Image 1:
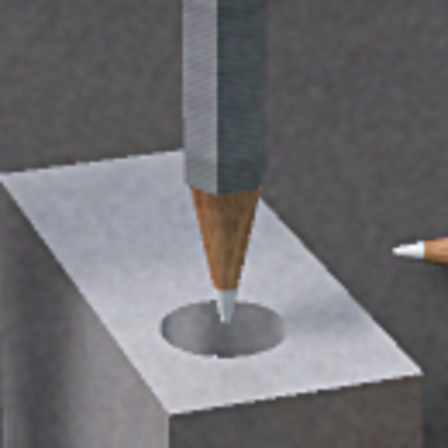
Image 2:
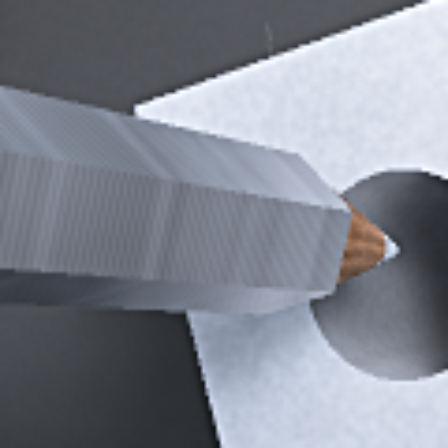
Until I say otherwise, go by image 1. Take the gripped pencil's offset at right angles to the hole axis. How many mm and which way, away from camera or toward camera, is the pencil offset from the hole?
1.7 mm toward the camera.
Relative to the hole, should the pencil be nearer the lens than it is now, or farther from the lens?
Farther
